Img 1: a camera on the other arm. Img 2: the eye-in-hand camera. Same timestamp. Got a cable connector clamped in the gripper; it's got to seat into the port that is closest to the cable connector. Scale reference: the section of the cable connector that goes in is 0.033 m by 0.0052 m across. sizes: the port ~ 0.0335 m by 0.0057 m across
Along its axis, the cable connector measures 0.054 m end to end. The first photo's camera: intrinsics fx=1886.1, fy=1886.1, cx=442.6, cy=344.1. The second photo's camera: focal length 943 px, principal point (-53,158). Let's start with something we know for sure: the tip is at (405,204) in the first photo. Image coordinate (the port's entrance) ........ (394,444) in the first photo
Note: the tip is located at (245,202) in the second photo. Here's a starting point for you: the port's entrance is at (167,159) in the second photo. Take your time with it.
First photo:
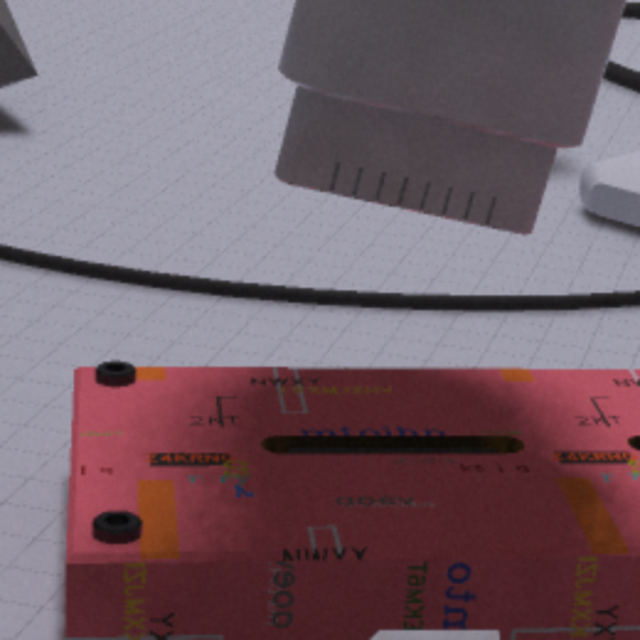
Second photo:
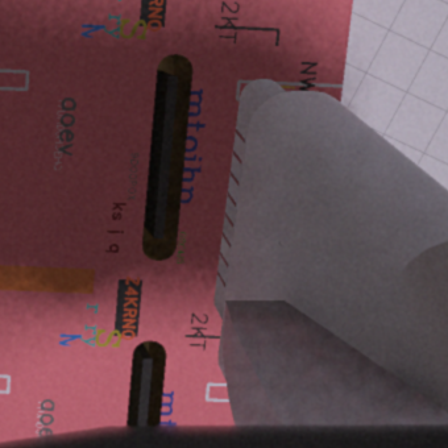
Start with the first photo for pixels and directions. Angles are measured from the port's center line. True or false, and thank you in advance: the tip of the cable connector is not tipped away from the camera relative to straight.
True
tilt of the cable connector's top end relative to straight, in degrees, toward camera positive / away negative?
-2°
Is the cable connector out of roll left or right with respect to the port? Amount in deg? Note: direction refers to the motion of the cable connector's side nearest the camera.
Right, 2 deg
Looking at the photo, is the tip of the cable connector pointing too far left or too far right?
It's pointing too far left.
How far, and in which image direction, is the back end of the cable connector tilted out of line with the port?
12° to the right
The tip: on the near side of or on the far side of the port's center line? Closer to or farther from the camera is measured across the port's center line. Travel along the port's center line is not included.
Far side
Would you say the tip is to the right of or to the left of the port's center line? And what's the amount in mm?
Left, 1 mm
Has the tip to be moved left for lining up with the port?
No
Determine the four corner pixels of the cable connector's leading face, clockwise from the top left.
(273,171), (523,225), (533,237), (278,183)
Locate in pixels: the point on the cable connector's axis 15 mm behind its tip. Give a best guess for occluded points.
(438,86)
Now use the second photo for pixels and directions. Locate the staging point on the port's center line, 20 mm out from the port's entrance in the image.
(201,185)
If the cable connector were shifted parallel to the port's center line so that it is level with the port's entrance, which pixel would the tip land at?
(183,159)
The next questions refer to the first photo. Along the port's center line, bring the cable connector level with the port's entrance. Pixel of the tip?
(389,436)
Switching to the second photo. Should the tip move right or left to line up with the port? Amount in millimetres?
Left, 3 mm
